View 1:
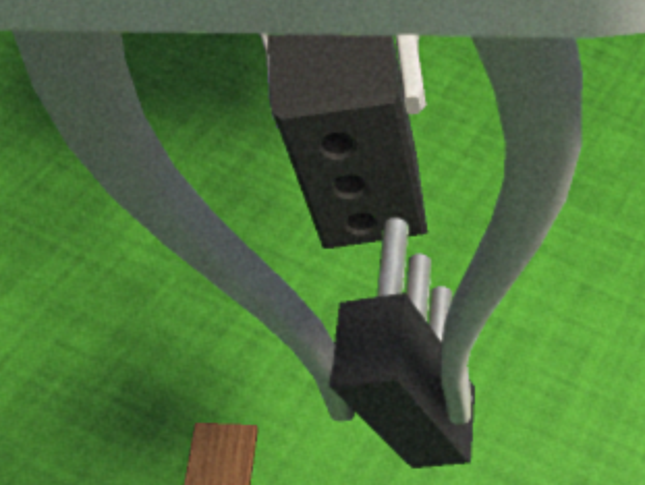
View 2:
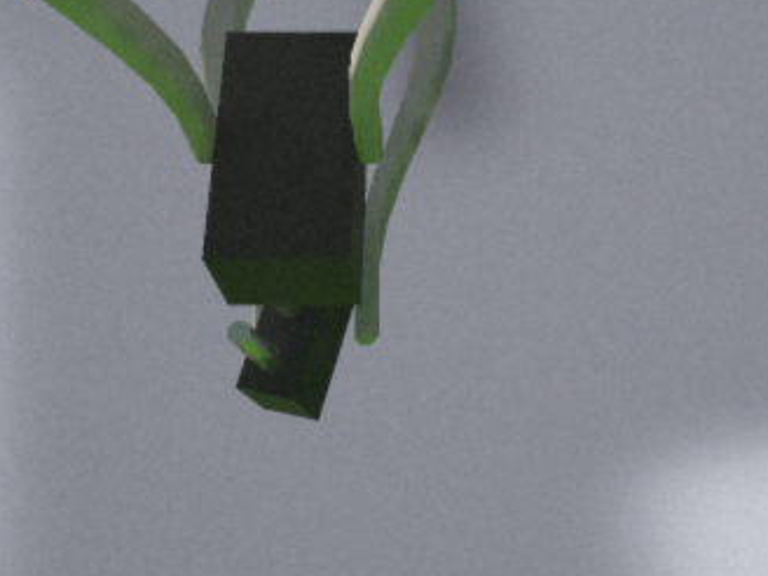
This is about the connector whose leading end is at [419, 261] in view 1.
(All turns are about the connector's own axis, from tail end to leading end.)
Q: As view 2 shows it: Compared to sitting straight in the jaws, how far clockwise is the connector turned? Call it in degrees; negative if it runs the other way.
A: 16
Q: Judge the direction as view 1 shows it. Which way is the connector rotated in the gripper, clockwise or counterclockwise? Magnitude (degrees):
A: 16° counterclockwise
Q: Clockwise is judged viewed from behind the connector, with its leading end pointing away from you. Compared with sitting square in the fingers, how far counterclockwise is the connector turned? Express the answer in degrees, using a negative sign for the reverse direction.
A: 16
